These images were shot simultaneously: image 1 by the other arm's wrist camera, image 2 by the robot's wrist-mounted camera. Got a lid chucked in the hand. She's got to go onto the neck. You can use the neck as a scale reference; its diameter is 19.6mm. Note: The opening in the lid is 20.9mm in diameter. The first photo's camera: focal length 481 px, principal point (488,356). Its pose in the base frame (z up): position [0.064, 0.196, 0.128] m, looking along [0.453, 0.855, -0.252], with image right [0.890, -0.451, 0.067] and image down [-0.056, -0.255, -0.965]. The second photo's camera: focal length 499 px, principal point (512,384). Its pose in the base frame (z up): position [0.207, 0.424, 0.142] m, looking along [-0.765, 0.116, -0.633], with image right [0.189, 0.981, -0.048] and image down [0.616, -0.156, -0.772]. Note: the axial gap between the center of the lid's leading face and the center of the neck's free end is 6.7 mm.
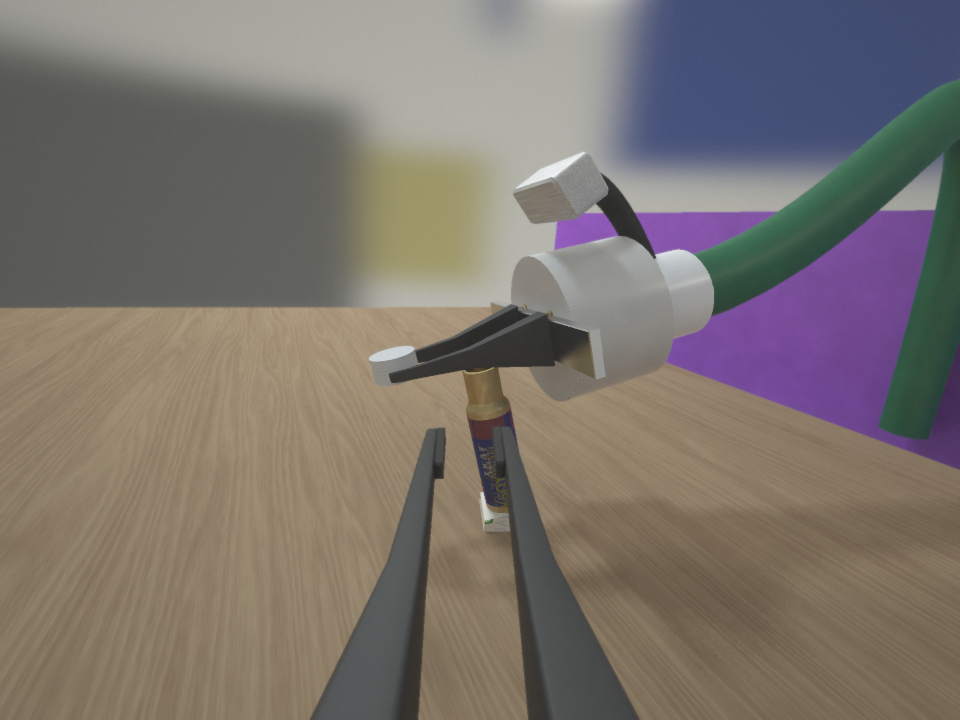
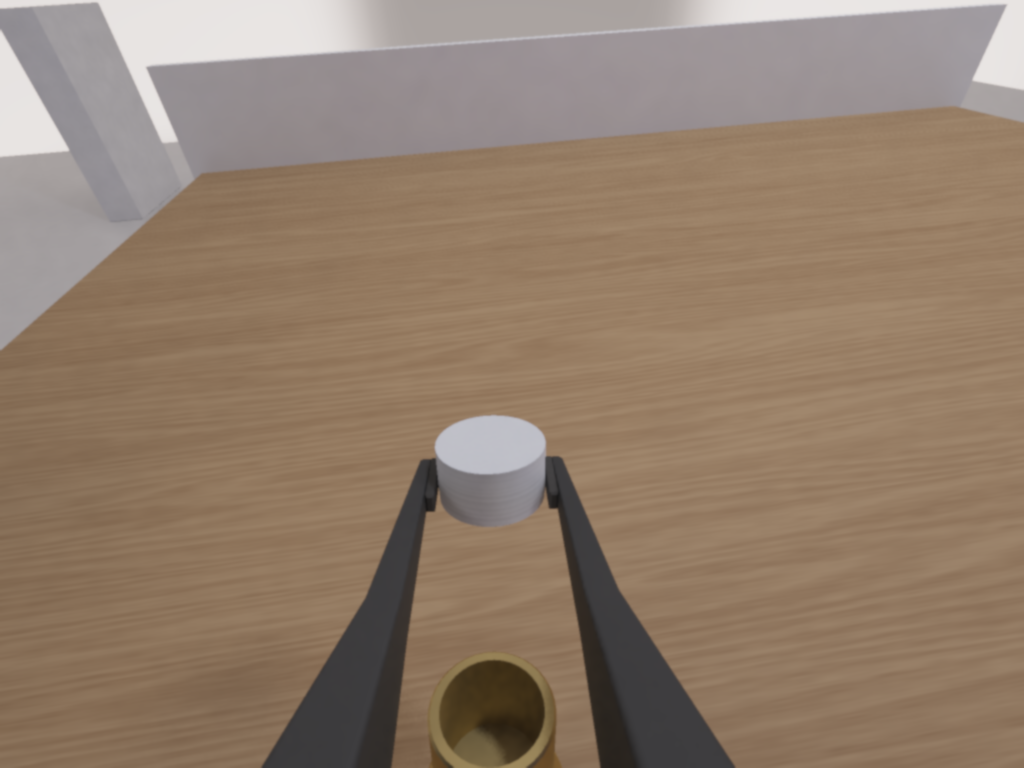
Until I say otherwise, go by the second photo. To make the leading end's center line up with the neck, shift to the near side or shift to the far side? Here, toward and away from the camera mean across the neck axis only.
Near side
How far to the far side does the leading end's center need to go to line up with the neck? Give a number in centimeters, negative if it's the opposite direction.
-4.42
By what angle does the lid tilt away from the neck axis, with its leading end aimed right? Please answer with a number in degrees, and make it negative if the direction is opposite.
1
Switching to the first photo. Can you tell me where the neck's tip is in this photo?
(479,367)
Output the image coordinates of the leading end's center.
(397,377)
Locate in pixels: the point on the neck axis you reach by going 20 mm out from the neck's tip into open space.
(472,332)
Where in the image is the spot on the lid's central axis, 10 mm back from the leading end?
(393,359)
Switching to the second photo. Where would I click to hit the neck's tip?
(492,708)
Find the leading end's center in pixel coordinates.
(492,492)
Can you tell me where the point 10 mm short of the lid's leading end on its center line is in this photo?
(491,455)
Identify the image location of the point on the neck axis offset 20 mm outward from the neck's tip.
(489,614)
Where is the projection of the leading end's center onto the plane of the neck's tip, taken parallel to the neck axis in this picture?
(493,516)
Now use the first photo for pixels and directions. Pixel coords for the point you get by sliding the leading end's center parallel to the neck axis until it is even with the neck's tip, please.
(400,389)
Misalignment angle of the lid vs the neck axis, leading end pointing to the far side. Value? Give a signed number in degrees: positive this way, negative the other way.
1
